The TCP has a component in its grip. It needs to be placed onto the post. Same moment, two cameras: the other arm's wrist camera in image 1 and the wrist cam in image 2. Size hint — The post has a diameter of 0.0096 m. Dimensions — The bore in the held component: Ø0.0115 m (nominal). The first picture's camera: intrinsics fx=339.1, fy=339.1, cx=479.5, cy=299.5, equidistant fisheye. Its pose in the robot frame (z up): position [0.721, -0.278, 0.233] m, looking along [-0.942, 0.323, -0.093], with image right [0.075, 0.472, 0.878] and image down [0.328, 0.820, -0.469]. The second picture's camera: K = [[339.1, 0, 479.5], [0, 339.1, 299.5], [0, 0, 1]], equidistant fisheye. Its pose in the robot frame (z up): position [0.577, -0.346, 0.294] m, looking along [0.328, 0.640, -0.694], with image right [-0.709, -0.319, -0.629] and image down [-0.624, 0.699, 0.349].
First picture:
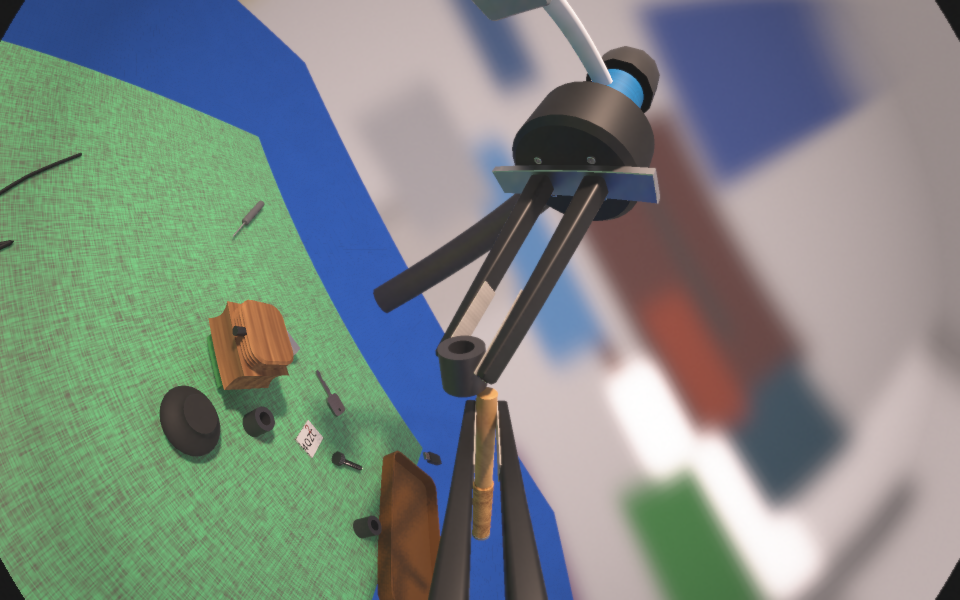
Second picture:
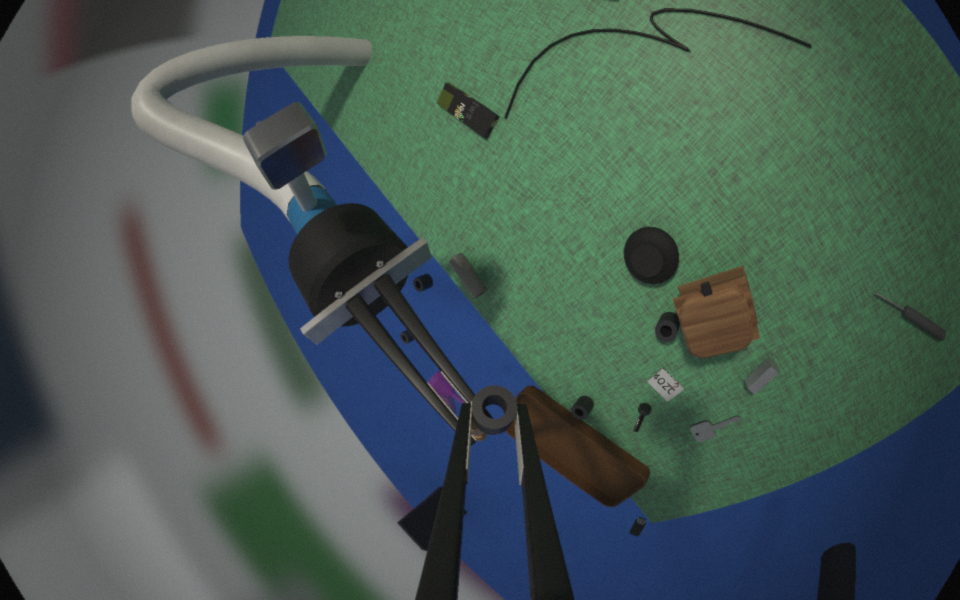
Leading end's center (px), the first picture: (465, 383)
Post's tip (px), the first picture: (487, 392)
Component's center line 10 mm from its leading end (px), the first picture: (463, 365)
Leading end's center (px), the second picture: (493, 415)
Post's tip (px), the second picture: (472, 421)
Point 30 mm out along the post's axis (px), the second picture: (468, 415)
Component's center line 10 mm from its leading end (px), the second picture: (493, 411)
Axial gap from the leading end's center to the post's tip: 1.4 mm
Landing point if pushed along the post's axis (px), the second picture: (493, 415)
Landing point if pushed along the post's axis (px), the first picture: (465, 386)

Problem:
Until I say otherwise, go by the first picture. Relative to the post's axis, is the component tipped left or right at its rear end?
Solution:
Left

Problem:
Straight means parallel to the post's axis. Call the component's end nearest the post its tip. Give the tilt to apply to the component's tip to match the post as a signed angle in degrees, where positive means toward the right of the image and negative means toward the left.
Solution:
-4.5°

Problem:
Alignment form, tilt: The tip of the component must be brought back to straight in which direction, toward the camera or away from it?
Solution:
The tip must be brought back 3.0° toward the camera.

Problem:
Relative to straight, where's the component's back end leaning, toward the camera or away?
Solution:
It's leaning toward the camera.

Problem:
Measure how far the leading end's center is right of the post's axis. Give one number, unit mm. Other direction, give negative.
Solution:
-10.1

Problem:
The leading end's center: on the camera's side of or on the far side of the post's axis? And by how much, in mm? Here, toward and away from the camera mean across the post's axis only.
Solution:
4.4 mm to the far side

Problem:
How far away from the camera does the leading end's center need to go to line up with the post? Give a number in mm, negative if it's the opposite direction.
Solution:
-4.4
